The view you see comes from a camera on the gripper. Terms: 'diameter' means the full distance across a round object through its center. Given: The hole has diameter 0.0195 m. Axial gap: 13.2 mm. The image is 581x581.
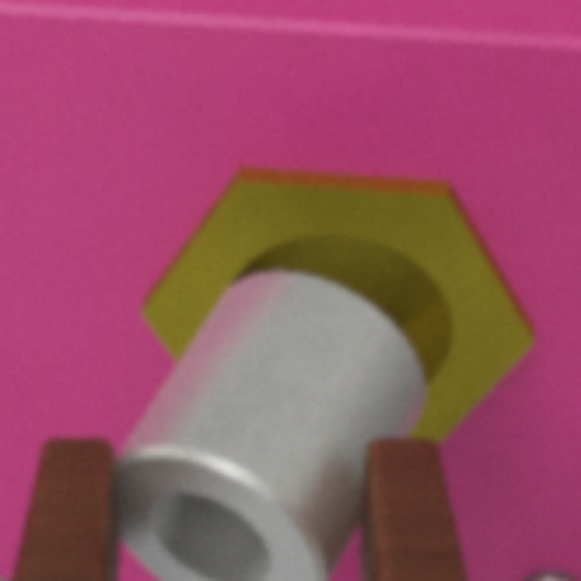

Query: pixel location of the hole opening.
(336, 328)
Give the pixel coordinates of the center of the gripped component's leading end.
(317, 361)
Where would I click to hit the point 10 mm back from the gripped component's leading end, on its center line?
(263, 451)
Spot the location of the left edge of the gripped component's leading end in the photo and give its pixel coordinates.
(213, 321)
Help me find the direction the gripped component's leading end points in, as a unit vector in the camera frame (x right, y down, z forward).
[0.42, -0.73, 0.54]
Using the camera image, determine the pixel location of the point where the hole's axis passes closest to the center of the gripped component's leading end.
(322, 435)
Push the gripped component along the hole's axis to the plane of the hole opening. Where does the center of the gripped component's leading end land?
(332, 254)
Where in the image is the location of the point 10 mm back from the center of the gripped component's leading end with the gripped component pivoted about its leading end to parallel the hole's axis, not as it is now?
(305, 450)
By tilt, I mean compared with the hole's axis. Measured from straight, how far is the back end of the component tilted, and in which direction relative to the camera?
7°, away from the camera
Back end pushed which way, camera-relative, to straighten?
Toward the camera.
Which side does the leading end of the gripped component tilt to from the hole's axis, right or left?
Right
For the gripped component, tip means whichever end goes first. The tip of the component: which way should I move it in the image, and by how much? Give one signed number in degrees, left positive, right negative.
18°
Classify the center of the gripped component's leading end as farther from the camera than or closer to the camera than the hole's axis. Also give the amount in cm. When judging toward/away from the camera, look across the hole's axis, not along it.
0.77 cm closer
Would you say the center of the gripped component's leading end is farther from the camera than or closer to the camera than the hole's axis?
Closer
